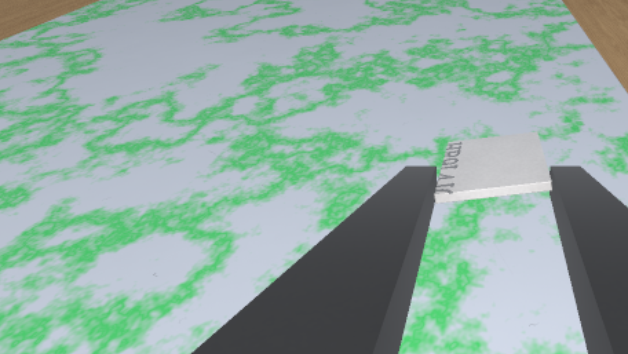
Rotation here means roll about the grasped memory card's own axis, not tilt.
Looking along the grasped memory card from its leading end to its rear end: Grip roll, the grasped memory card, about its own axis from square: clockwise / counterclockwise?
clockwise

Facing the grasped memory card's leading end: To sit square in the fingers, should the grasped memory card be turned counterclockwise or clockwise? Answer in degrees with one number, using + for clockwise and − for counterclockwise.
-7

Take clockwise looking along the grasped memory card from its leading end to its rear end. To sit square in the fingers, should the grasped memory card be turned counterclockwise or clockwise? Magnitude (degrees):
7 degrees counterclockwise

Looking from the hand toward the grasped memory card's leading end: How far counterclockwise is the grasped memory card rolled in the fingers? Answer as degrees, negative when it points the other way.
+7

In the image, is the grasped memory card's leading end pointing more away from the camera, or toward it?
away
